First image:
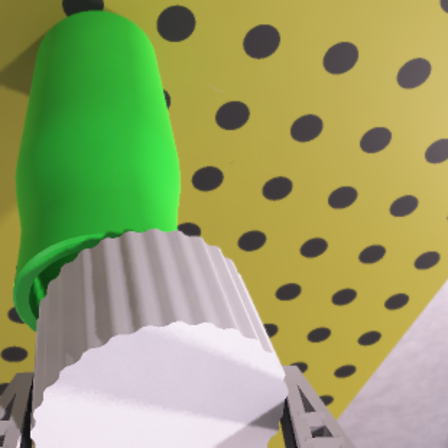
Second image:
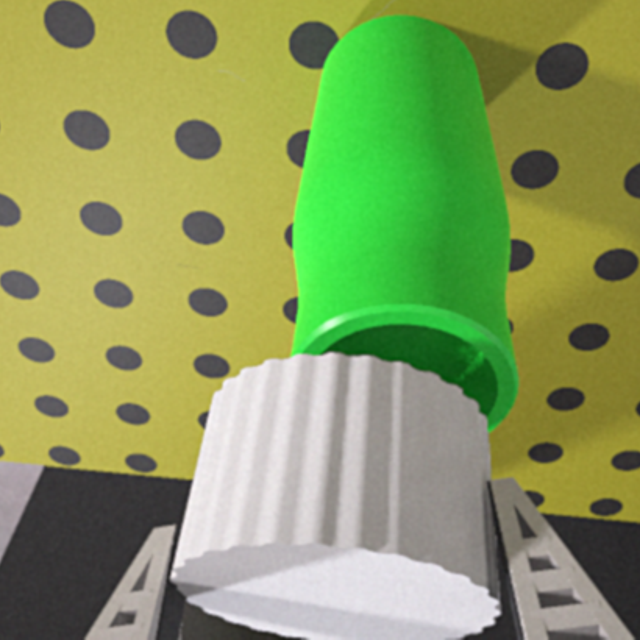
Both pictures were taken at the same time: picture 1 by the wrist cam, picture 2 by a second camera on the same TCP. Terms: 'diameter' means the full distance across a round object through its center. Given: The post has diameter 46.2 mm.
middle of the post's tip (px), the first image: [101, 298]
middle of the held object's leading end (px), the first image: [144, 316]
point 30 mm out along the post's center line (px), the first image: [104, 411]
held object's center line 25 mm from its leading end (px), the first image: [160, 401]
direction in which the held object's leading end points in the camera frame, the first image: [-0.17, -0.39, 0.90]
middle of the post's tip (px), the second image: [402, 390]
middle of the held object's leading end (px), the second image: [347, 427]
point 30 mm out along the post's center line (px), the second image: [403, 539]
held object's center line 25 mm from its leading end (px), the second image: [336, 569]
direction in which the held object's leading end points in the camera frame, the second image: [0.08, -0.69, 0.72]
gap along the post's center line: 0.0073 m
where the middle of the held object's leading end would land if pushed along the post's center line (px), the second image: [349, 397]
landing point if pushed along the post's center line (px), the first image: [142, 293]
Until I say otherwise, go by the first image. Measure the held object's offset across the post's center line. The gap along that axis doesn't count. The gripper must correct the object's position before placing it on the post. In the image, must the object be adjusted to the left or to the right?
To the left
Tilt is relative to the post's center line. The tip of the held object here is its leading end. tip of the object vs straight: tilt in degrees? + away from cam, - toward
+9.7°
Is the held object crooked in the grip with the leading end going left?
yes
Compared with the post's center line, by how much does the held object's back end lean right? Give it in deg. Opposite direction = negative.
3.3
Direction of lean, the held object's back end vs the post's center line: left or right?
right
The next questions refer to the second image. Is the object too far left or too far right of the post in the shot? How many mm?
Left, 10.5 mm
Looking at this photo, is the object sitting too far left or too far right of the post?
It's sitting too far left.
